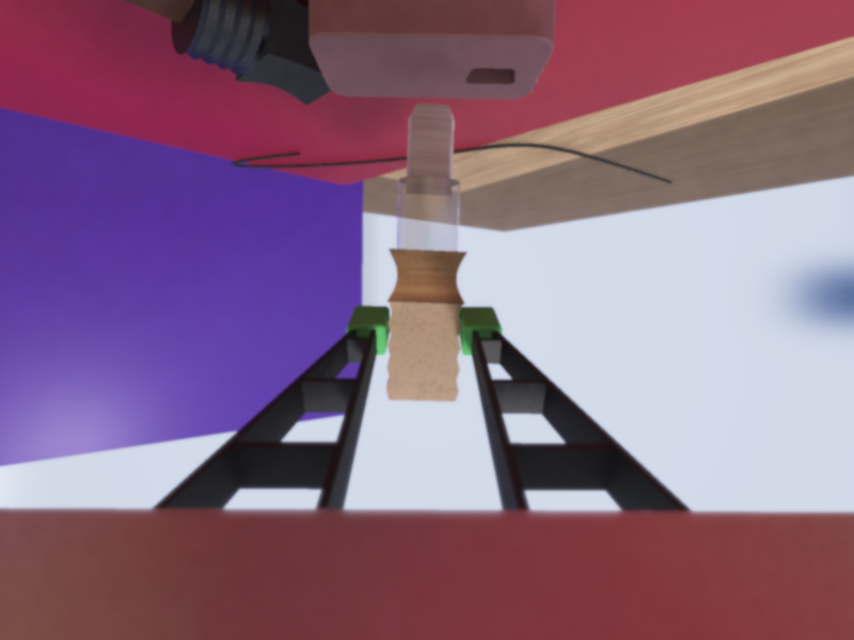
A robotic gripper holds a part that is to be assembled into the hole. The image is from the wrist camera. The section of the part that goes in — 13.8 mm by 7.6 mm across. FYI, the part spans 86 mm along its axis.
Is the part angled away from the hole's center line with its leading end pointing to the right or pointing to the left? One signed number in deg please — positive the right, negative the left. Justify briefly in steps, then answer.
Leading end at (432, 108)
50 mm back along its center line: (425, 278)
If it were straight, that would be at (429, 278)
The difference has a component of 4.1 px to the left
At about 3.32 px/mm, that's 4.1 / 3.32 = 1.2 mm
Its back end leans asin(1.2 / 50) = 1° that way, so its leading end points to the right
=> 1

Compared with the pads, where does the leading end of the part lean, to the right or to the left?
Right

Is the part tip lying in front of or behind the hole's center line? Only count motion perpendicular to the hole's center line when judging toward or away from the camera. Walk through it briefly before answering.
Leading end at (432, 108), hole at (491, 76)
Gap along the axis ≈ 10.6 mm
Pushed straight in, it lands at (432, 71)
Its miss has a component of 6.2 px toward the viewer
Scale that way ≈ 1.71 px/mm
Offset = 6.2 / 1.71 = 3.6 mm
=> In front

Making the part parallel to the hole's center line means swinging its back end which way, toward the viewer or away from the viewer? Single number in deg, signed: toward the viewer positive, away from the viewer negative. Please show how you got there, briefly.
If it were straight, the part would be seen about 67° from end-on
It's seen about 68° from end-on
Its back end leans 68 - 67 = 1° away from the viewer, so its leading end points toward the viewer
=> 1
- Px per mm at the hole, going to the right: 3.4
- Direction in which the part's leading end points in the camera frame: [0.04, -1.00, -0.07]
